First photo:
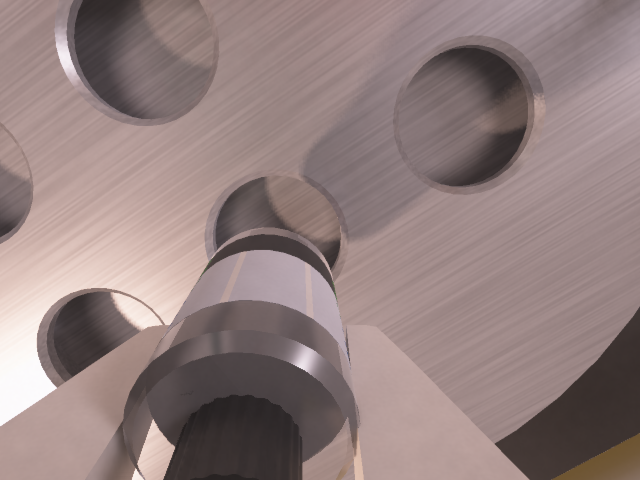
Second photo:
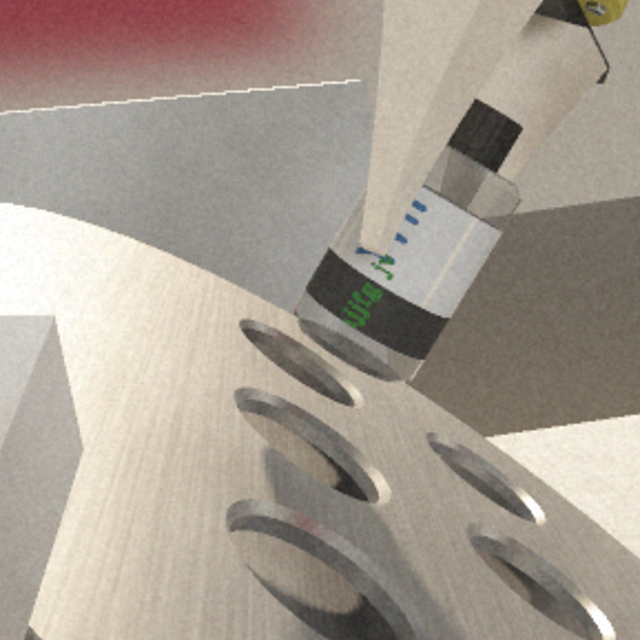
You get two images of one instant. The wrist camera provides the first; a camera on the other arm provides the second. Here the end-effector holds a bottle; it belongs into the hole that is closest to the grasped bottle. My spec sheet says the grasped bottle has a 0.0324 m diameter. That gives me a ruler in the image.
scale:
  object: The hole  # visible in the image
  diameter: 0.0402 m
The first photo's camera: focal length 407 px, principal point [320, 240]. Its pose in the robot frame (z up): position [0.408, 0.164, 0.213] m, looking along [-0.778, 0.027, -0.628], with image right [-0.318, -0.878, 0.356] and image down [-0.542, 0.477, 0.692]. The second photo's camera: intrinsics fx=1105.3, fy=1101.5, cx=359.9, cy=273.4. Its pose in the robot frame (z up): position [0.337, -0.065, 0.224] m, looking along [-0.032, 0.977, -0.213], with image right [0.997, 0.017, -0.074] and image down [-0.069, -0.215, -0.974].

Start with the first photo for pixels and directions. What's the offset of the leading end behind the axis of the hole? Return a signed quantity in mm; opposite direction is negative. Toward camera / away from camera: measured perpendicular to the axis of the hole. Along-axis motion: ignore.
6
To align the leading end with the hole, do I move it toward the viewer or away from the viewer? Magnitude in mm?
toward, 6 mm
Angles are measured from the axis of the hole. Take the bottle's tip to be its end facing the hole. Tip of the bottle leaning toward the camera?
Yes
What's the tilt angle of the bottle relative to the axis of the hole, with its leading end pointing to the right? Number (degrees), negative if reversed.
-2.4
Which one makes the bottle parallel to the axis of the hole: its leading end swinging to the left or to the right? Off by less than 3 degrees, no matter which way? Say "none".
none
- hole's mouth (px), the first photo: [277, 242]
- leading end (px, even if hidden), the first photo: [269, 286]
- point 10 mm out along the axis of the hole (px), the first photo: [274, 250]
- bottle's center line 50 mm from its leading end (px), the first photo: [244, 430]
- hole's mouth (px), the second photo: [313, 443]
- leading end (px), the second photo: [348, 350]
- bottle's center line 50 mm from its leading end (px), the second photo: [459, 166]
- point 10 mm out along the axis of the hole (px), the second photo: [337, 409]
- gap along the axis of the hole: 23 mm
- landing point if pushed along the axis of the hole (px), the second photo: [295, 427]
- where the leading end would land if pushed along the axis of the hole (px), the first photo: [276, 261]
